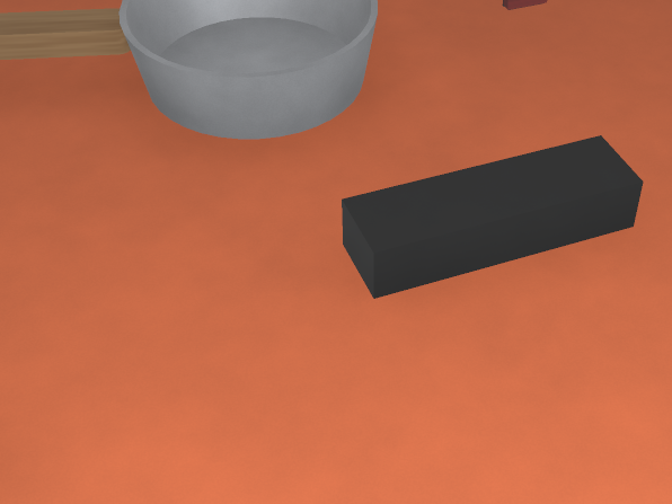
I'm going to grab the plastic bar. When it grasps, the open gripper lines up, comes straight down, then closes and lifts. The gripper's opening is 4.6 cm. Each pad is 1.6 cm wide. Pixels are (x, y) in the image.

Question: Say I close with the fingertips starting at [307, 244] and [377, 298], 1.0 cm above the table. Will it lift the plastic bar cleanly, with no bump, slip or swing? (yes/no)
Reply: no
